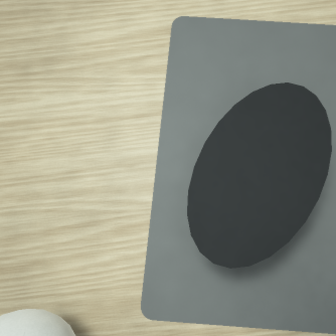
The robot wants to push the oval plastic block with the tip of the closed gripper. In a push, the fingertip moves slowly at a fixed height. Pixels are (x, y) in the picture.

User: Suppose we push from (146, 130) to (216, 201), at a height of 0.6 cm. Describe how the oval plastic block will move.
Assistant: It slides, and turns counterclockwise by about 25° (seen from above).
